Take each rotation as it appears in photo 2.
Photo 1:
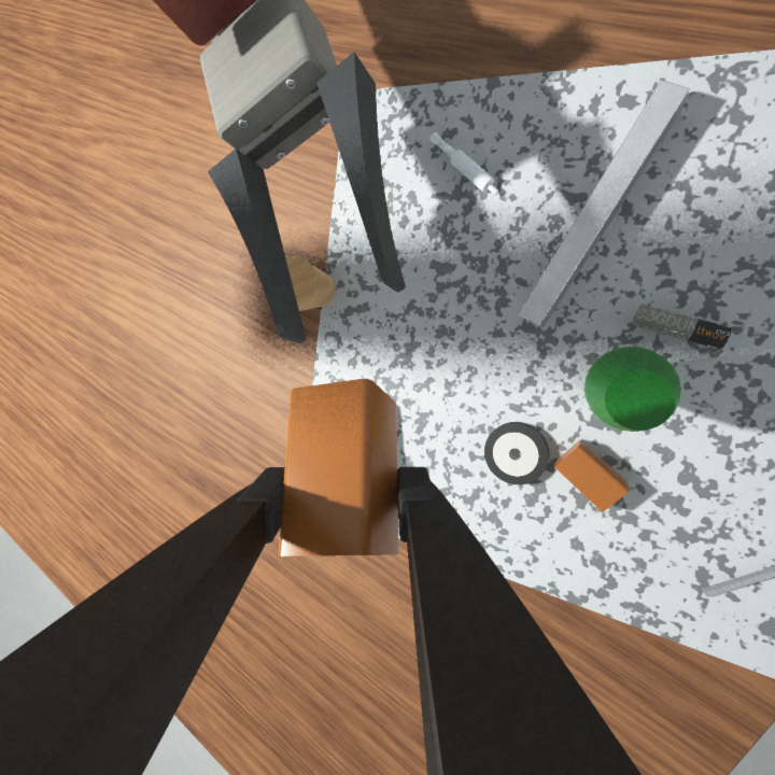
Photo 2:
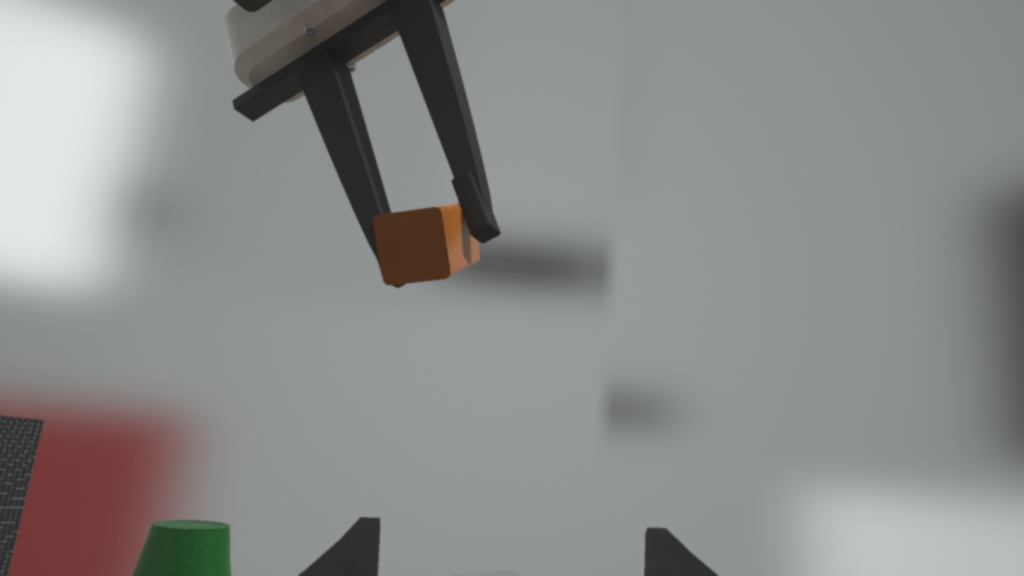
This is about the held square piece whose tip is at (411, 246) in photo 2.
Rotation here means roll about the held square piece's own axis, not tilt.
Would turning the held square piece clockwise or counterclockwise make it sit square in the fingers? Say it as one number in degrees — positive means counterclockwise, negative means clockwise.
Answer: 20
